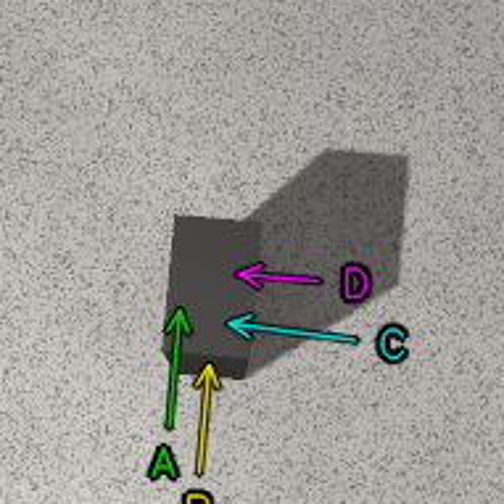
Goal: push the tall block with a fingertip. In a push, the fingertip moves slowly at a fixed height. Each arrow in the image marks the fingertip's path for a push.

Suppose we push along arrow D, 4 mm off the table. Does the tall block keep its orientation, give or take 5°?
No
